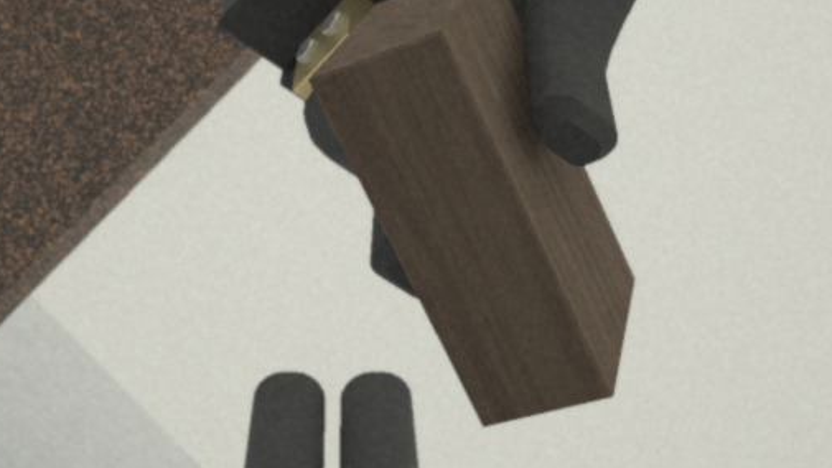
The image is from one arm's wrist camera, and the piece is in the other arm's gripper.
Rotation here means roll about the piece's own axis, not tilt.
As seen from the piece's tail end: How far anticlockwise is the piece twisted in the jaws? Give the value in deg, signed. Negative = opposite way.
+23
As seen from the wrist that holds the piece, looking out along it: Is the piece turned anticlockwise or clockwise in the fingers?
Anticlockwise
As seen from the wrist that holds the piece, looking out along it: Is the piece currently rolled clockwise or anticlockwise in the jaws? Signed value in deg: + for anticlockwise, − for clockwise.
+23
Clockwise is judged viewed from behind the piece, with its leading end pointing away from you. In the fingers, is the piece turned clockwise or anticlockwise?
Anticlockwise
